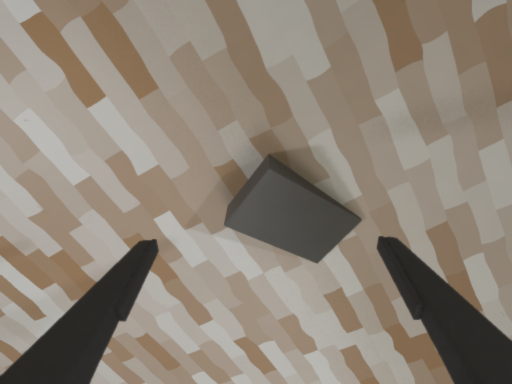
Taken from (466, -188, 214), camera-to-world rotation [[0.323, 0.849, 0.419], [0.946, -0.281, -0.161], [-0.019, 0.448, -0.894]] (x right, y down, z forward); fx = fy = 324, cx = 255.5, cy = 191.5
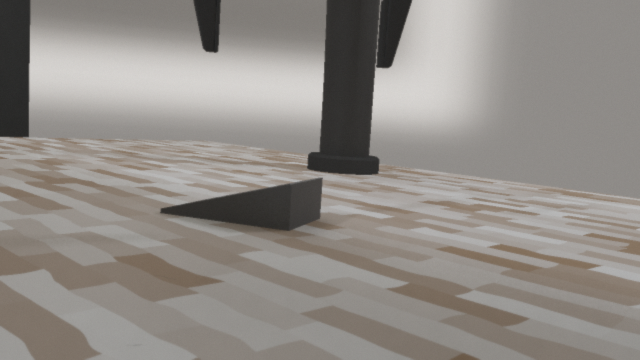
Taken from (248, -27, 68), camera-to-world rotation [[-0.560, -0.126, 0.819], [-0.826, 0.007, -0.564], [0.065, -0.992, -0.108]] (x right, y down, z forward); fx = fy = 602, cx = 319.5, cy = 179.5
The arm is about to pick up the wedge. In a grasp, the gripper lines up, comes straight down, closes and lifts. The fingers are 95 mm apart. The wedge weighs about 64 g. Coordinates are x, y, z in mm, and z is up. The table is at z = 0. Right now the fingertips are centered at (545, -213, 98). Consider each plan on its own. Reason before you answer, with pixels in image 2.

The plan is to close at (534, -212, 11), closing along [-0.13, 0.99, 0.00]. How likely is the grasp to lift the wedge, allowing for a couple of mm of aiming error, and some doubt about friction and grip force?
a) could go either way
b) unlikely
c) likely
Open fingertips: (230, 220) and (359, 210)
Their height above the table: 11 mm
Way in: clear.
Between the pads: nothing. They close 3 mm to the side of it.
Answer: b

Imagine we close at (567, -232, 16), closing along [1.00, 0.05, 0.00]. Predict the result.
Open fingertips: (261, 186) and (348, 208)
Their height above the table: 16 mm
Way in: clear.
The fingers overlap it by 11 mm from their tips.
They meet a corner or a slope.
That's too steep for friction to hold.
Answer: It slips out as the fingers close.

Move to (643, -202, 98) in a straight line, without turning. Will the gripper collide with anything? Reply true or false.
Path of the gripper's tip: (301, 60) to (213, 63)
Height above the table: 98 mm to 98 mm
Nothing is in the way.
Answer: false
